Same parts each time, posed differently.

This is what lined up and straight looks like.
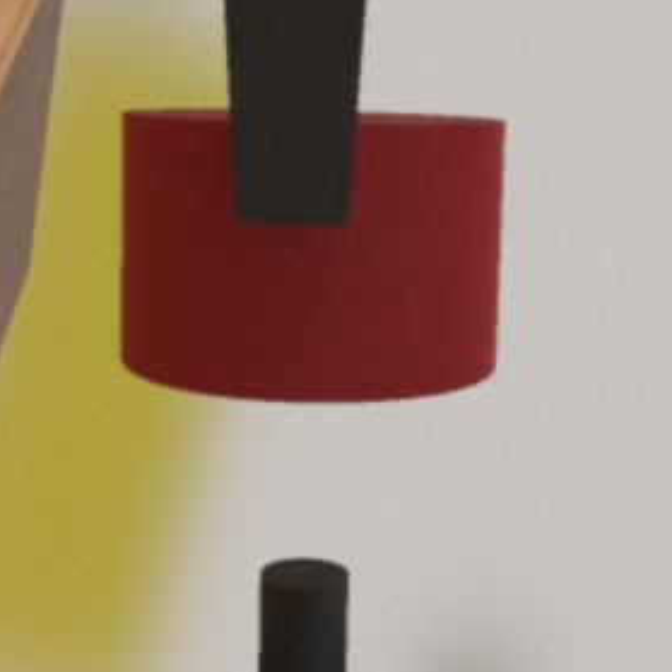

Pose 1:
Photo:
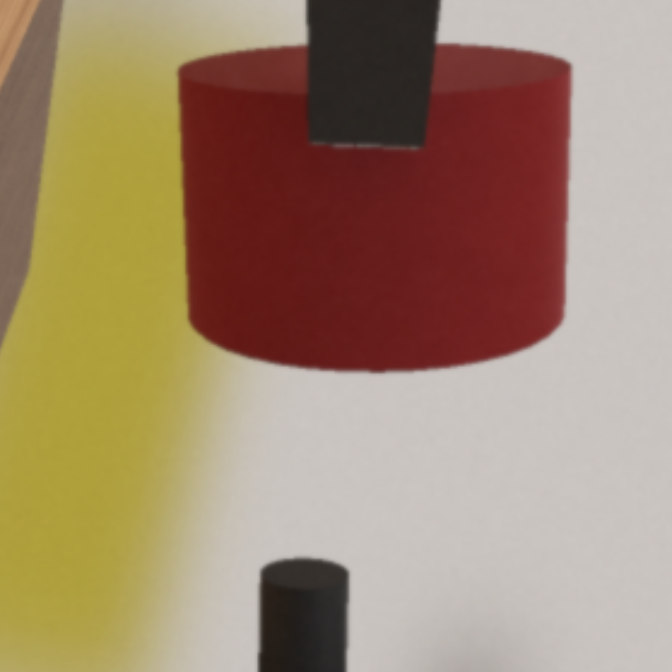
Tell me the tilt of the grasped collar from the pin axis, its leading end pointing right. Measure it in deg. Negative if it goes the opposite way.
2

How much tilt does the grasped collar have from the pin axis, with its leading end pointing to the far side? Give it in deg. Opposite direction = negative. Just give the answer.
8

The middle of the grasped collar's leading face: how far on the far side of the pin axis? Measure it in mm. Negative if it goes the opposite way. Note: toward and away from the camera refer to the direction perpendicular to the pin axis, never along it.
0.1
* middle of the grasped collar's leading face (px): (375, 311)
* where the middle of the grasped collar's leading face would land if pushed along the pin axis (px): (368, 574)

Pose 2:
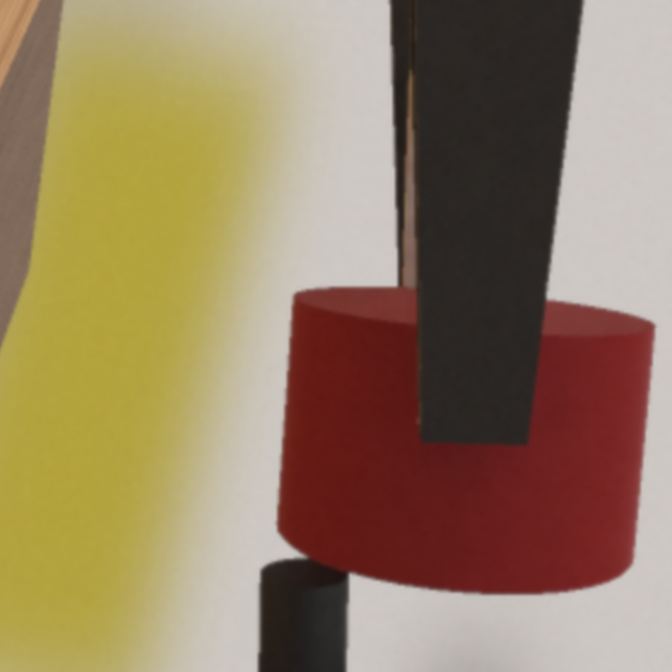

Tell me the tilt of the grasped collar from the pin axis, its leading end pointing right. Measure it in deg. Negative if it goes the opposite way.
-3

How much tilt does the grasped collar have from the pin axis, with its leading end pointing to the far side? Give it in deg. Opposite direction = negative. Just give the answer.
-3

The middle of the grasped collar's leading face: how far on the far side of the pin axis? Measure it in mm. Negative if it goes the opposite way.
3.8
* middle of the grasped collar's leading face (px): (453, 540)
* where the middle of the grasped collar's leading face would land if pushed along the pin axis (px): (452, 561)

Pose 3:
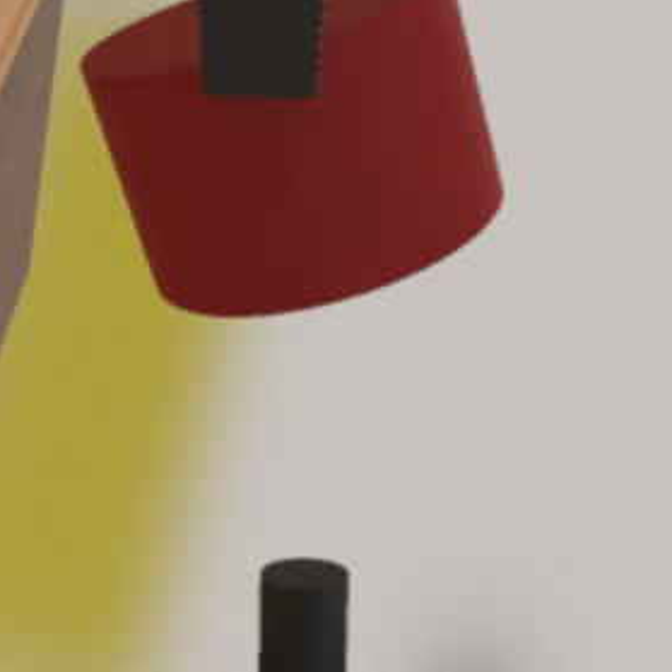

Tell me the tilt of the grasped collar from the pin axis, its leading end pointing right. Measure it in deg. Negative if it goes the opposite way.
17

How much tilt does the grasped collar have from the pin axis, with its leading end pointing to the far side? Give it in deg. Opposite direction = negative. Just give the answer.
14

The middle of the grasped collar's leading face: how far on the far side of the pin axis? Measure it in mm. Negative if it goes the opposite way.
5.5
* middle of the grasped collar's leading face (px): (329, 234)
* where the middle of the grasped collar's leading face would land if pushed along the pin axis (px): (321, 549)

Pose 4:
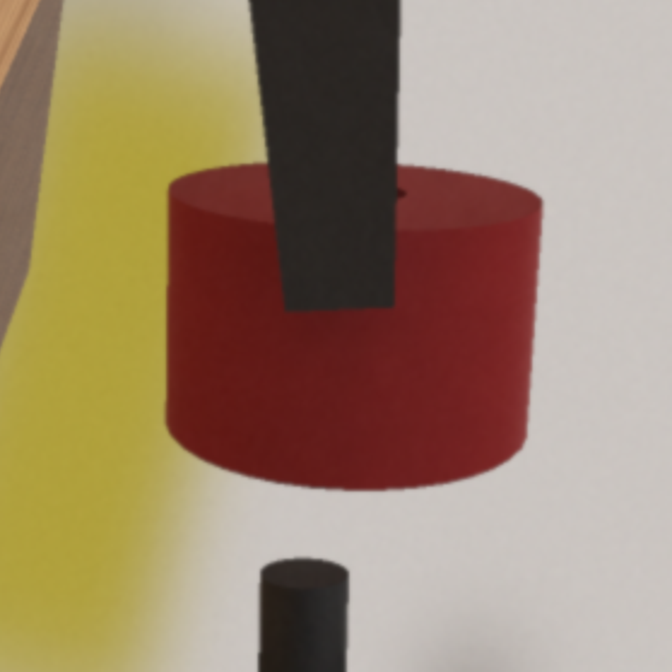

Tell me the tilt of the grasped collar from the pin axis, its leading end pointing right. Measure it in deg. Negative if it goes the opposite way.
-1

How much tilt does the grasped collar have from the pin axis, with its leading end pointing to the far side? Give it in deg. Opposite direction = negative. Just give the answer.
6

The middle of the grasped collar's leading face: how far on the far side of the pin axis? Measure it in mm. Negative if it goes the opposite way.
3.3
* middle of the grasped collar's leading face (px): (346, 424)
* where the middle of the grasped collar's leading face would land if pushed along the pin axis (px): (342, 559)

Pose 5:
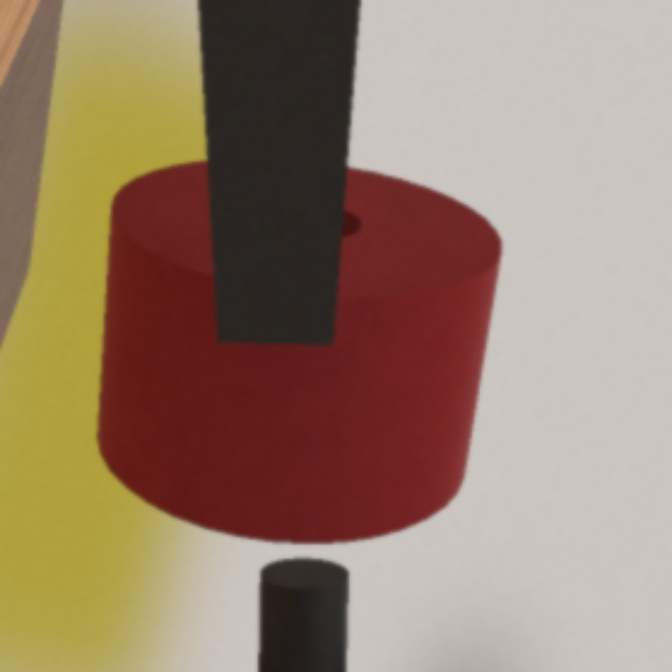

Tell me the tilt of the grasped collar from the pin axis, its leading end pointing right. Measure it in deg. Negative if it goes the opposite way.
-5

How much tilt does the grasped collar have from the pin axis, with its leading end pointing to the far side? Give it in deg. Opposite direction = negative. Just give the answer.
14

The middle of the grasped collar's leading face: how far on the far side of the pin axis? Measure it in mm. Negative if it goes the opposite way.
0.6
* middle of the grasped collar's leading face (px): (282, 446)
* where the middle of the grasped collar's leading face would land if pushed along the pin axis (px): (280, 569)

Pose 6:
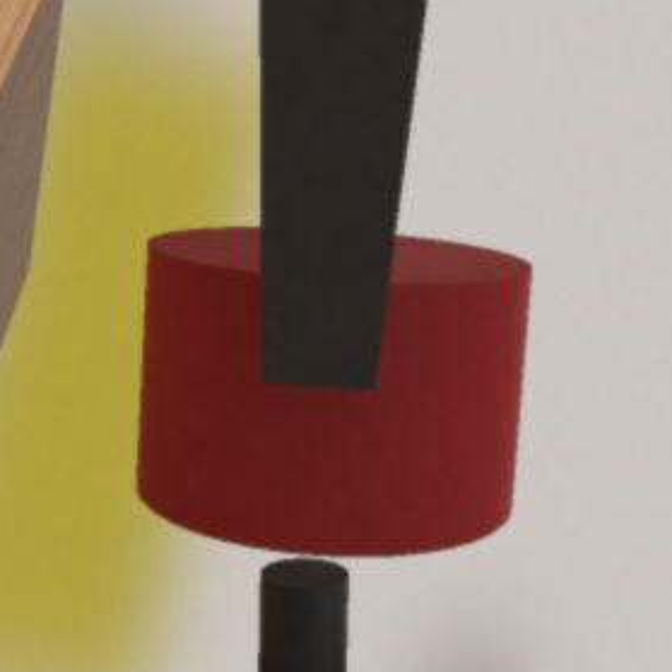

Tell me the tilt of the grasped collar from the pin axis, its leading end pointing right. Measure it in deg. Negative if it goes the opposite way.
-2

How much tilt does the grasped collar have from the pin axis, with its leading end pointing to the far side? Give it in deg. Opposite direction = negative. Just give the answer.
0

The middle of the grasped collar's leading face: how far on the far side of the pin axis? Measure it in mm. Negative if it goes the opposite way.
-1.9
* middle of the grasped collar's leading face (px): (324, 495)
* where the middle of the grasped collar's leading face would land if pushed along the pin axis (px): (322, 581)

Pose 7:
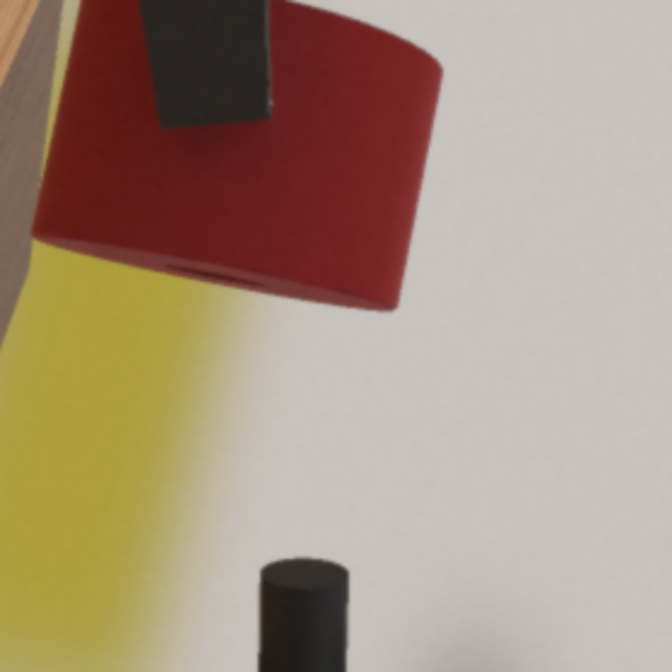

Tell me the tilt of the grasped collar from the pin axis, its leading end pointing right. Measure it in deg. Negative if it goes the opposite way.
-10

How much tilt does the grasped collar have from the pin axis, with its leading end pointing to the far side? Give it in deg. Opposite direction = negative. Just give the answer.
-12

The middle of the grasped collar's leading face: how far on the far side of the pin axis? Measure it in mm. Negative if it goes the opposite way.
1.8
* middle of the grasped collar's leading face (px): (215, 275)
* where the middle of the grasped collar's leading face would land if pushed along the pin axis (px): (211, 564)
